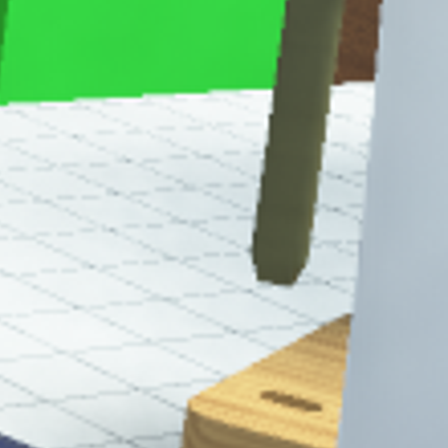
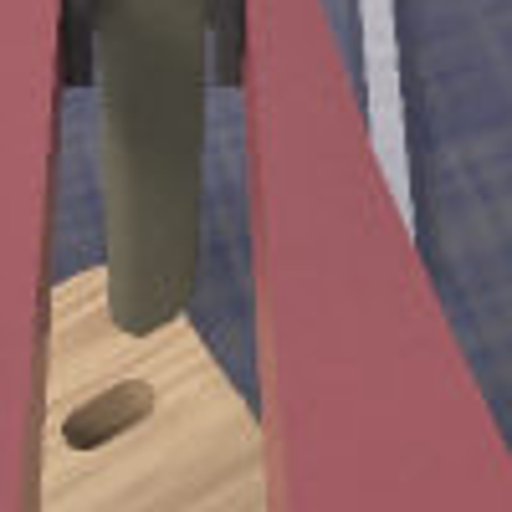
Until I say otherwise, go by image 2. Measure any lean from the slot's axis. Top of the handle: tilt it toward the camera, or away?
Away
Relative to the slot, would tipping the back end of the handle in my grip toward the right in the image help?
No
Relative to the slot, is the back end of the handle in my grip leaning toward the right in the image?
Yes
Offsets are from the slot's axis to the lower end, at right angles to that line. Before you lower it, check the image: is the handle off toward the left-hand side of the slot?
No
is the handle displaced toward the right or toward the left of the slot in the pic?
toward the right
